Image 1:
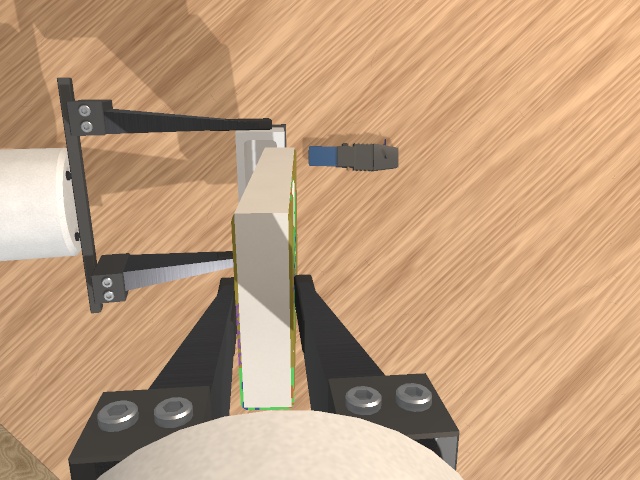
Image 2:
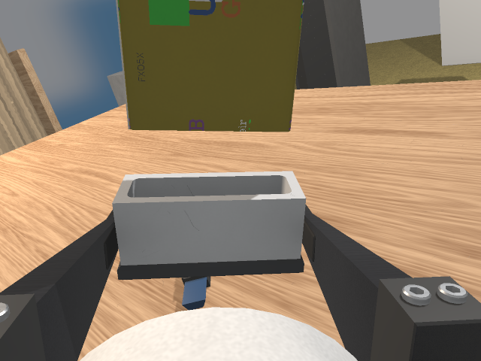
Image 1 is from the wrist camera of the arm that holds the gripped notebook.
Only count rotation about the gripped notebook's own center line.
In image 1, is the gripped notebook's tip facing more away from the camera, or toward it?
away

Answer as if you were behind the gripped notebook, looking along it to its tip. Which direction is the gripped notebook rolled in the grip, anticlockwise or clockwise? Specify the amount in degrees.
0 deg
